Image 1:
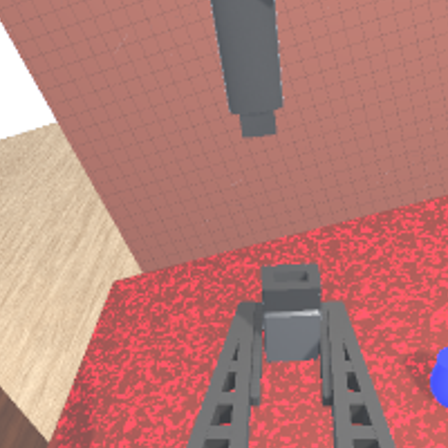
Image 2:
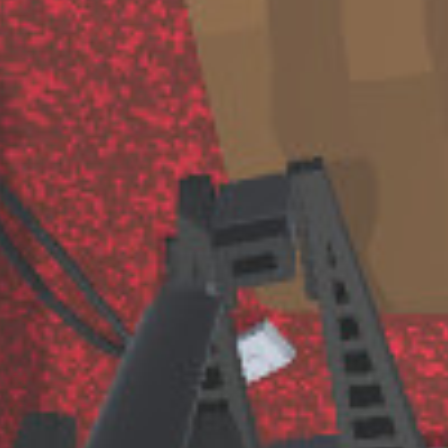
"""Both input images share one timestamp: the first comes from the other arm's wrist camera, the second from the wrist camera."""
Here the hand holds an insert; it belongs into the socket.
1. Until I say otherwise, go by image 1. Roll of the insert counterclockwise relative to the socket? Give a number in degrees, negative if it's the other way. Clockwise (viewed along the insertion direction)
1
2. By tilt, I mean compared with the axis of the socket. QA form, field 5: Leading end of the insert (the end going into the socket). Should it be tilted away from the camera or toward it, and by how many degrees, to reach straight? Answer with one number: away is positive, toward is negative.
6°
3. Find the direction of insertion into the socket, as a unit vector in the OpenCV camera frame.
[0.01, 0.80, 0.60]
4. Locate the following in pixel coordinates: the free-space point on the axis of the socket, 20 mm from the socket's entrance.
(290, 200)
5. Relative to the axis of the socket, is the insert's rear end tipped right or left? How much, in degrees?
5 degrees left
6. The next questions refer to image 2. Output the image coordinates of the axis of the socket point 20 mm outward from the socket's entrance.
(250, 332)
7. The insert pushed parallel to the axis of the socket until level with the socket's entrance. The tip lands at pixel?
(200, 195)
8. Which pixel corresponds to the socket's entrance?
(253, 264)
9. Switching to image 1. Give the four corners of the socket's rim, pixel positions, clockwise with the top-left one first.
(273, 272), (307, 270), (308, 280), (274, 282)
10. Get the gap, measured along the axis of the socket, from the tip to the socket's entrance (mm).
28.0
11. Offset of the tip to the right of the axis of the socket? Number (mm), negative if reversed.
-6.2
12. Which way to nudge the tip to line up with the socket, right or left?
Right
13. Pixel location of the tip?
(259, 134)
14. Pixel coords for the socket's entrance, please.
(290, 276)
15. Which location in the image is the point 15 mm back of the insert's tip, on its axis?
(250, 63)
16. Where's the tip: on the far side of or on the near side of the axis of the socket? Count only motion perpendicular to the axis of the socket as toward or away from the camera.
Far side
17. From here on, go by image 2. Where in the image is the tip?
(189, 289)
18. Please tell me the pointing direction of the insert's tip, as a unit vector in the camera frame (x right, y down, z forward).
[0.21, -0.53, 0.82]
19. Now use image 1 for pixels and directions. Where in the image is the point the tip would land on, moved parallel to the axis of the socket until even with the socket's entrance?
(263, 239)
